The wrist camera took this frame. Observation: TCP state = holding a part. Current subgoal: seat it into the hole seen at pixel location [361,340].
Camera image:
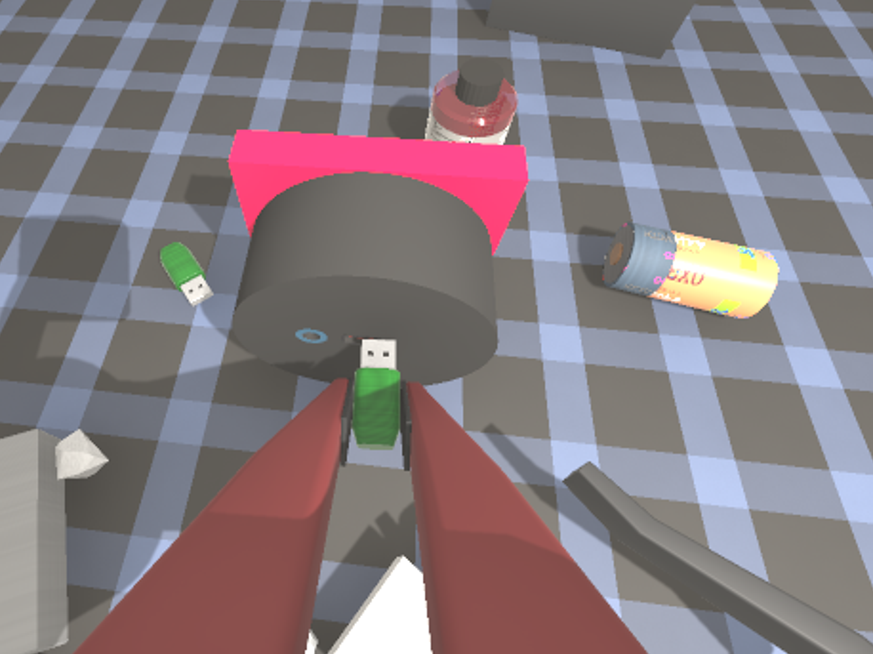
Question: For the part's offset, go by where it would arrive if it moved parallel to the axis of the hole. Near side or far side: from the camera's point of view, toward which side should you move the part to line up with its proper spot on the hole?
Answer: Far side
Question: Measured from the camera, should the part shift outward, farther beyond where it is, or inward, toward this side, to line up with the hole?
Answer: Outward
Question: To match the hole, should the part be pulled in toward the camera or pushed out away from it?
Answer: Pushed out
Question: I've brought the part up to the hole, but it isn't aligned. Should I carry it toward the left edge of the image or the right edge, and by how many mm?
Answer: The left edge, 6.4 mm
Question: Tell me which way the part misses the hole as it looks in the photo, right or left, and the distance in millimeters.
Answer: Right, 6.4 millimeters
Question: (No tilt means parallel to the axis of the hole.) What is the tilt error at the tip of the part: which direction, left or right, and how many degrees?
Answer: Left, 1.7°
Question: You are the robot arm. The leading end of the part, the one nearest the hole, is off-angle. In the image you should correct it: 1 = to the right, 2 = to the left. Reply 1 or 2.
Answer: 1
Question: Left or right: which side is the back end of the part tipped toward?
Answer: Right
